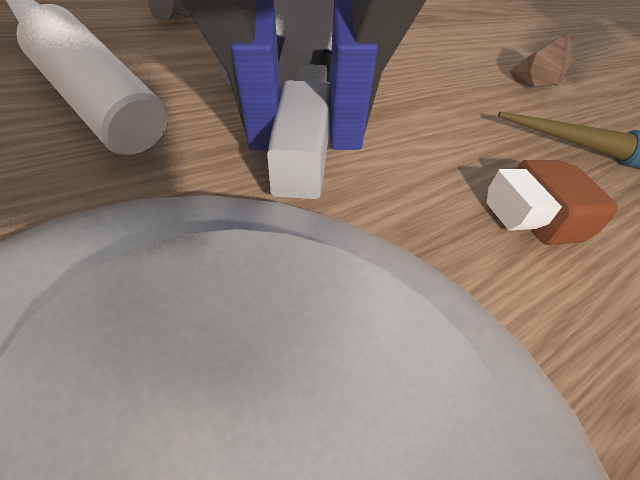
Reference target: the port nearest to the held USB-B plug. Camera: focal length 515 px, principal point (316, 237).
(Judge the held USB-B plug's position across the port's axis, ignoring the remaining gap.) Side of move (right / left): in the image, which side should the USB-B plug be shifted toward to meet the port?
Right

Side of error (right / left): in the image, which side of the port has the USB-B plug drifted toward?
Left

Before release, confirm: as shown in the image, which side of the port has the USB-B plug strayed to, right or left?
Left

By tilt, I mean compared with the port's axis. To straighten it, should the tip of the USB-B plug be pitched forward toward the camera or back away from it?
The tip should be pitched back away from the camera.

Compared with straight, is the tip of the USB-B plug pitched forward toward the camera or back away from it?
The tip is pitched forward toward the camera.

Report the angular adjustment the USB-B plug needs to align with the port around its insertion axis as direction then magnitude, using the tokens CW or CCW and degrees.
CW 14

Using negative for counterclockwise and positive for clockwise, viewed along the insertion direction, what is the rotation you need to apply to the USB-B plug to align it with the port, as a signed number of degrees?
+14°
